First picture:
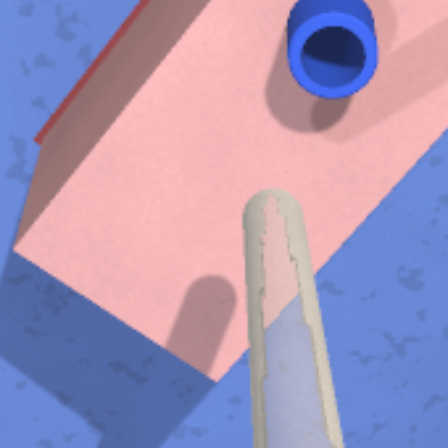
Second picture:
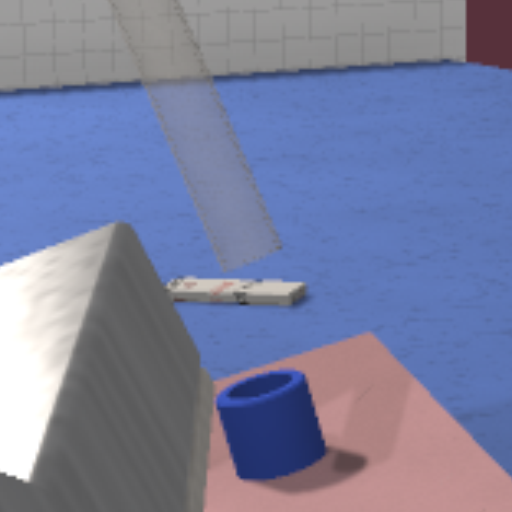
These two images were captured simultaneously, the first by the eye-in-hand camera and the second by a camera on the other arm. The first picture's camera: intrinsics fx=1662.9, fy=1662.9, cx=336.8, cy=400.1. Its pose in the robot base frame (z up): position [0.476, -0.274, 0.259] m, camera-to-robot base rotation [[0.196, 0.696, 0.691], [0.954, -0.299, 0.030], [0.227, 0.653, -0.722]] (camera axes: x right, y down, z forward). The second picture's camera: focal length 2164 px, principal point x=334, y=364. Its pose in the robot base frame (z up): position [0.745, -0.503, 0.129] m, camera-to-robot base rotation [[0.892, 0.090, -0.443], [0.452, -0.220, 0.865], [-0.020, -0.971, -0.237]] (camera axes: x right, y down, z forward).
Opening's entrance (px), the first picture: x=333, y=57
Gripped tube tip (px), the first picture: x=272, y=217
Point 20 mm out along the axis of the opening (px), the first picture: x=338, y=113
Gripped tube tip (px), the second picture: x=253, y=259
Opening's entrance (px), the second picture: x=259, y=386
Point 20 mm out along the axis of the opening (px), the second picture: x=219, y=248
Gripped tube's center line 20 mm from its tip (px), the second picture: x=190, y=113
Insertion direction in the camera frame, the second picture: [0.26, 0.93, 0.27]
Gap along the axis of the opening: 21.0 mm
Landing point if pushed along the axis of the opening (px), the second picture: x=297, y=412
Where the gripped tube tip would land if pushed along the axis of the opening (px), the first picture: x=272, y=153
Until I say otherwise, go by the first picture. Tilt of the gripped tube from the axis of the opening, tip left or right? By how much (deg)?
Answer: 2° left
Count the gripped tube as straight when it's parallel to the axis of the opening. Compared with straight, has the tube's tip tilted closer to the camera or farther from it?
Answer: Farther from the camera.
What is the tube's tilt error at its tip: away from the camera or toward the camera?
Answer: The tip is off by 11° away from the camera.
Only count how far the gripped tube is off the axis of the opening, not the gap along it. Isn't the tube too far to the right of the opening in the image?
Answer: No
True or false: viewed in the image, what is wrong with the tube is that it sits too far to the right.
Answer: False
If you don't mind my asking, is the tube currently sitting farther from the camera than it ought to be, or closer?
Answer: farther
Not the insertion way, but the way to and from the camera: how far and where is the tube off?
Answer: 14.3 mm too far from the camera
